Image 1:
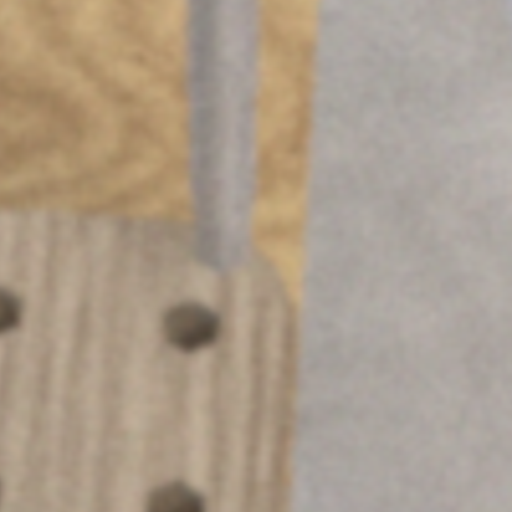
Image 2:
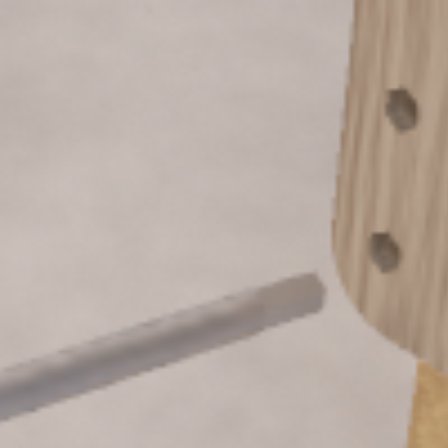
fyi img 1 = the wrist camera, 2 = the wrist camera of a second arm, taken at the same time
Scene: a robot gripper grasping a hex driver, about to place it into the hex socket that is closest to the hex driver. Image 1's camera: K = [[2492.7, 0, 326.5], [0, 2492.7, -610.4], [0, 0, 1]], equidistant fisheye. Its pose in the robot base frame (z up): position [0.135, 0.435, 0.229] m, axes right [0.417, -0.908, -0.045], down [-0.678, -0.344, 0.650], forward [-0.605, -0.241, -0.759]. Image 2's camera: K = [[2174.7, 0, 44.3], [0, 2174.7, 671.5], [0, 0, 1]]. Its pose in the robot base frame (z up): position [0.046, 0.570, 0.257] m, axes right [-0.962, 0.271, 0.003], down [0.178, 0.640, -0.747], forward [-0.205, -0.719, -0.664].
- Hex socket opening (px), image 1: (191, 325)
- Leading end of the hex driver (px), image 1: (222, 250)
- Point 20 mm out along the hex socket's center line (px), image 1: (189, 214)
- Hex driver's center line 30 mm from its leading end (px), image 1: (222, 93)
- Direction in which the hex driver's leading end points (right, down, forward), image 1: [-0.03, 0.69, 0.72]
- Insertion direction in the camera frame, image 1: [-0.04, 0.76, 0.65]
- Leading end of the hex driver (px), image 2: (313, 291)
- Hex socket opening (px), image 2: (384, 253)
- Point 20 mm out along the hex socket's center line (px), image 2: (257, 310)
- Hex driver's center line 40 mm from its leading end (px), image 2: (44, 381)
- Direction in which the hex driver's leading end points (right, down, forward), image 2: [0.78, -0.33, 0.53]
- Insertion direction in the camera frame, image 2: [0.79, -0.41, 0.46]
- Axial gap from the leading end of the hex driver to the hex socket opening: 9 mm
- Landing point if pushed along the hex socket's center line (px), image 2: (366, 267)
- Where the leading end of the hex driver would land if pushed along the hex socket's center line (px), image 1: (222, 297)

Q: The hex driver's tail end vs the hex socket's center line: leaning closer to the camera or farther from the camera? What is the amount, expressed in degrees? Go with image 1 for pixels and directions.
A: Closer, 6°

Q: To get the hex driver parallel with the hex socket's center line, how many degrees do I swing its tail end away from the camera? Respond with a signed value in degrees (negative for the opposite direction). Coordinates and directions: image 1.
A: 6

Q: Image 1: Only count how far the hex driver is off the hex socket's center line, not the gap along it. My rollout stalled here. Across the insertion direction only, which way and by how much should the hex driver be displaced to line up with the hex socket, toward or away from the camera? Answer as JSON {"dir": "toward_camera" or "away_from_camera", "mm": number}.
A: {"dir": "toward_camera", "mm": 3}

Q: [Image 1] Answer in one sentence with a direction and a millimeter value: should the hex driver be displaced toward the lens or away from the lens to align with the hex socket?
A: It should be displaced 3 mm toward the lens.

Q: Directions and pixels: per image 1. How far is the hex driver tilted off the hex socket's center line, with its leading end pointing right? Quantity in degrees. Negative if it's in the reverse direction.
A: 0

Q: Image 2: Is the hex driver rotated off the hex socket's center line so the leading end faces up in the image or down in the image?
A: Down

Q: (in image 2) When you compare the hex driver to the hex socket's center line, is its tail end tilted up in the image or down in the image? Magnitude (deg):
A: Up, 4°
